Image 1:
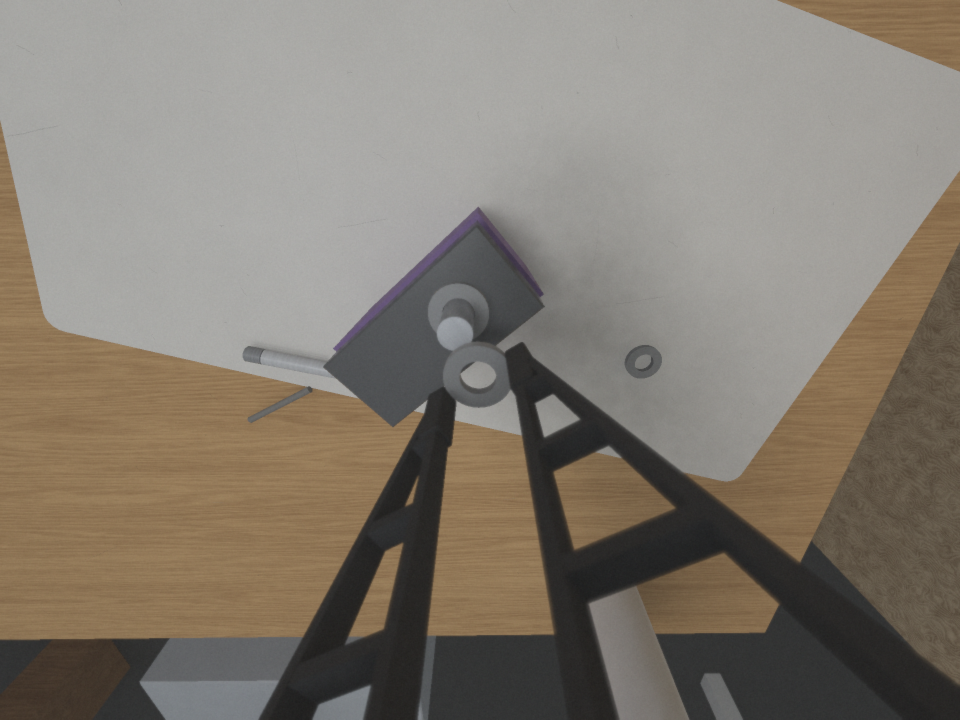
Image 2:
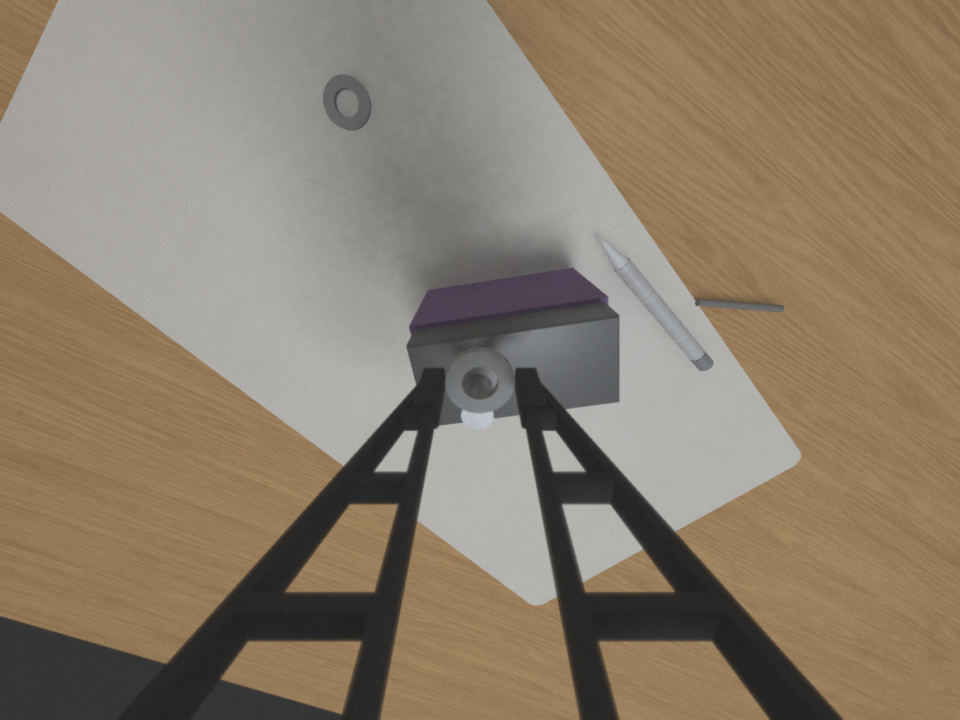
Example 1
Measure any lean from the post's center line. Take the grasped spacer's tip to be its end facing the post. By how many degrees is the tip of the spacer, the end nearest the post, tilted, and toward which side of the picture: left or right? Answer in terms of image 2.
3° to the left
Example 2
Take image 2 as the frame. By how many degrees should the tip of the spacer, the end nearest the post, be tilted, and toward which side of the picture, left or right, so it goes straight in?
3° to the right
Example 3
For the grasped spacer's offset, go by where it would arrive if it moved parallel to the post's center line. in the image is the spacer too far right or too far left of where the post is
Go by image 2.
too far right
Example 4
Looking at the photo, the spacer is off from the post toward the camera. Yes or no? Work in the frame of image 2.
Yes
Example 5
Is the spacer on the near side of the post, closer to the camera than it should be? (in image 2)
Yes
